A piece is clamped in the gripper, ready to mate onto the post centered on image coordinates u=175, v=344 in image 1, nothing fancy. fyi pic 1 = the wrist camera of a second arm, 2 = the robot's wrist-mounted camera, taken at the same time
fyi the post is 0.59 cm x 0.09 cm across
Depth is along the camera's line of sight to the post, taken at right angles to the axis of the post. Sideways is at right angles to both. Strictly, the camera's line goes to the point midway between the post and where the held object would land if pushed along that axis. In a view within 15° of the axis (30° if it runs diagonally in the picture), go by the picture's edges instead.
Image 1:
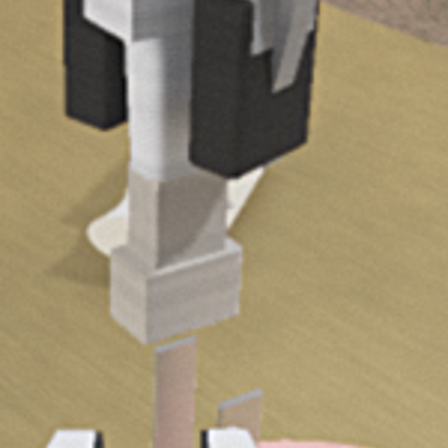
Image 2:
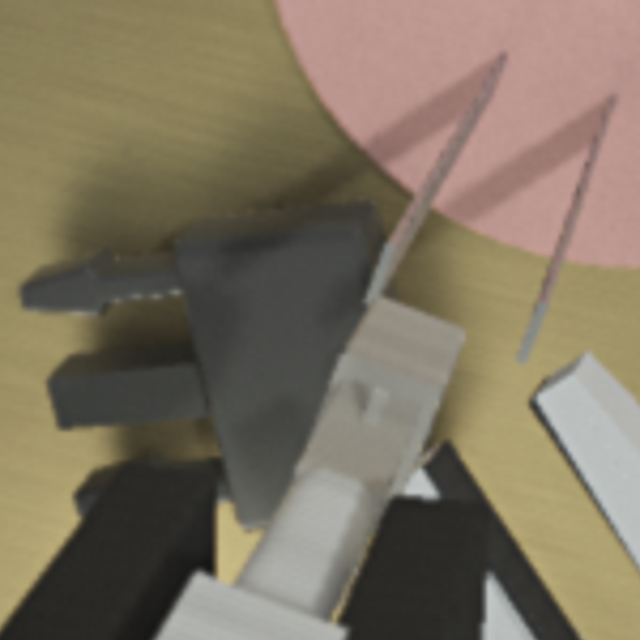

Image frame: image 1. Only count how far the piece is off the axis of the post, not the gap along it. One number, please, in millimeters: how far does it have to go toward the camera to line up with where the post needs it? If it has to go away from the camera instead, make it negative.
-5.7 mm
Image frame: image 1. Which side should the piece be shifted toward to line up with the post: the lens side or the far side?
the far side
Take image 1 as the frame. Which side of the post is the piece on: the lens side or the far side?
the lens side
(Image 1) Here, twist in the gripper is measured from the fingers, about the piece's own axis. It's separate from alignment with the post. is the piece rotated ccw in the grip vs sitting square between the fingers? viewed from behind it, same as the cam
no
